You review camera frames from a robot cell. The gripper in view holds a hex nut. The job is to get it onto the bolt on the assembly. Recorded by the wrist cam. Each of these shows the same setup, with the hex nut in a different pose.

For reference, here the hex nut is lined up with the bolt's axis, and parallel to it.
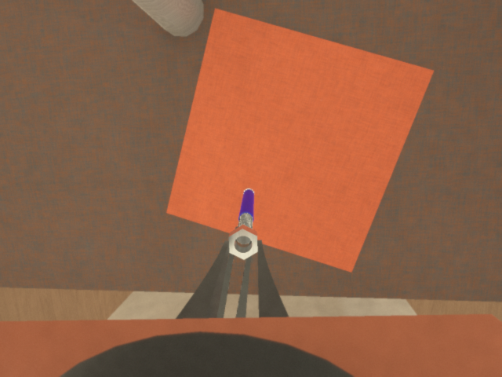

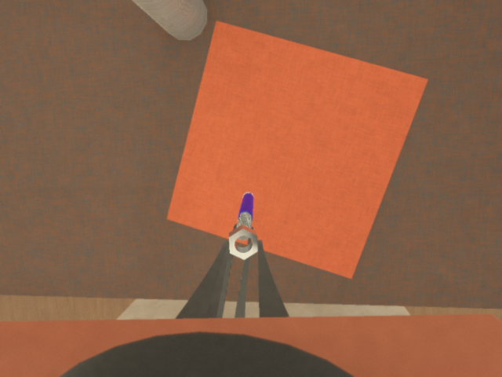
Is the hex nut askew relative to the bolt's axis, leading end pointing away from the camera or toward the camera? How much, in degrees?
toward, 1 degree

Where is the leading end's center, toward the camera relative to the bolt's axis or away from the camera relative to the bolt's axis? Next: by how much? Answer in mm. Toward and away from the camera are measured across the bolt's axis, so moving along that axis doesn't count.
away, 1.8 mm

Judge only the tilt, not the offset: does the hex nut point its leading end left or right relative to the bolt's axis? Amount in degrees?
left, 6 degrees

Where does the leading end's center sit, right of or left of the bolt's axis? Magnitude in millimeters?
right, 0.3 mm

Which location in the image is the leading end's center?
[242, 239]

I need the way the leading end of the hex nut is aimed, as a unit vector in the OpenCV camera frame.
[-0.09, -0.17, 0.98]

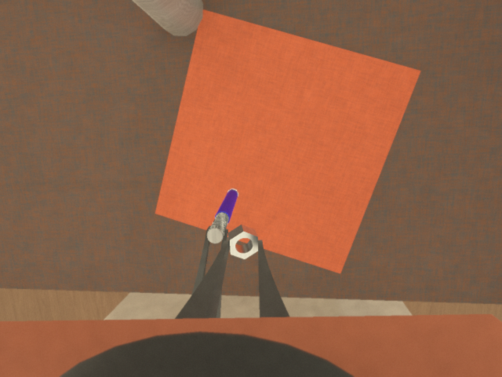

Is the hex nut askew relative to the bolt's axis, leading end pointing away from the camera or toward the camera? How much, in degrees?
toward, 8 degrees

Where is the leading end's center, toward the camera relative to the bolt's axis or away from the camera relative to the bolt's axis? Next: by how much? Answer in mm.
toward, 4.6 mm

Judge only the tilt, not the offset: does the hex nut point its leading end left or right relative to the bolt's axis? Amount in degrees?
left, 15 degrees

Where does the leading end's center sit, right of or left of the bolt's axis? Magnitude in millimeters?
right, 15.7 mm

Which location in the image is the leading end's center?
[241, 237]

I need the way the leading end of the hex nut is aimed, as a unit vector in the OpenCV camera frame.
[-0.18, -0.37, 0.91]
